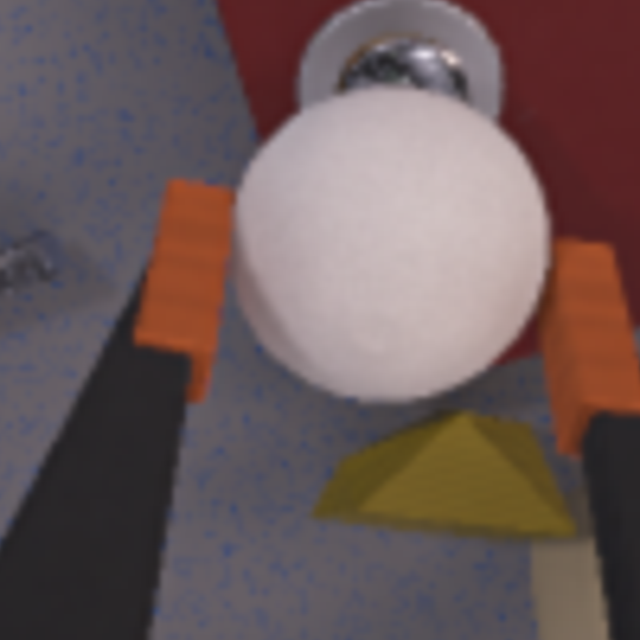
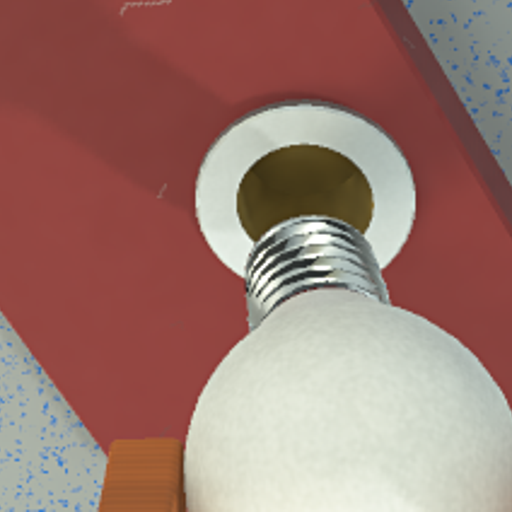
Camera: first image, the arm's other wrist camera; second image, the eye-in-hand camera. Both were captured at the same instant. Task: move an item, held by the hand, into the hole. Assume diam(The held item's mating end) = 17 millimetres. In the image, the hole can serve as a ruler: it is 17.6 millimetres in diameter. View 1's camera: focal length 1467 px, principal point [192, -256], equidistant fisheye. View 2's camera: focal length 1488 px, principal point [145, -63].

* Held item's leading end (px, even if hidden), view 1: [407, 95]
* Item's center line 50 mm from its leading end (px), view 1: [379, 308]
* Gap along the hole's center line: 9.2 mm
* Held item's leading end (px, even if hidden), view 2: [310, 271]
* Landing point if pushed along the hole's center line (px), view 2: [309, 231]

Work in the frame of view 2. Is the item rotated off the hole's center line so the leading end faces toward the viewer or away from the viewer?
Away

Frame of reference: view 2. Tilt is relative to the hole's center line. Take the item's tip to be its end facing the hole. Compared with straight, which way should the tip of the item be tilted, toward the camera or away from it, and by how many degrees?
Toward the camera, 2°

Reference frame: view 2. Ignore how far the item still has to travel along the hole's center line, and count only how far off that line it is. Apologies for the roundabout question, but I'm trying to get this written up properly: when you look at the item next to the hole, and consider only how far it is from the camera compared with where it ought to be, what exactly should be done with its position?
Move it closer to the camera

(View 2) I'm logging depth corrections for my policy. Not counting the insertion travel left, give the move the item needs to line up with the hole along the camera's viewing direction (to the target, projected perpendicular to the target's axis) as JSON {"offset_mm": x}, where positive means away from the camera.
{"offset_mm": -4.0}
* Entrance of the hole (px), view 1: [401, 92]
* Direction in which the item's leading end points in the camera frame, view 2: [-0.01, -0.33, 0.94]

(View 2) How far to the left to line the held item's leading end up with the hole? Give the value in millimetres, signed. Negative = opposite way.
+0.5
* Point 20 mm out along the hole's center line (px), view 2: [306, 295]
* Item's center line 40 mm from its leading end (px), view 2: [357, 492]
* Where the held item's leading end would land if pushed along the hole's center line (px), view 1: [404, 66]
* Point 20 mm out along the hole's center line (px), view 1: [408, 160]
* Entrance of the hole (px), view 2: [304, 204]
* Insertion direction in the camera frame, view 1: [0.09, -0.20, 0.98]

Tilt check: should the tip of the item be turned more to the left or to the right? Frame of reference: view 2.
right

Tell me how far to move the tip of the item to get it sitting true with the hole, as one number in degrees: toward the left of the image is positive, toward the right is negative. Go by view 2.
-6°

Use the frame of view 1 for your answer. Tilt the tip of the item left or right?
Left

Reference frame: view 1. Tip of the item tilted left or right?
Right
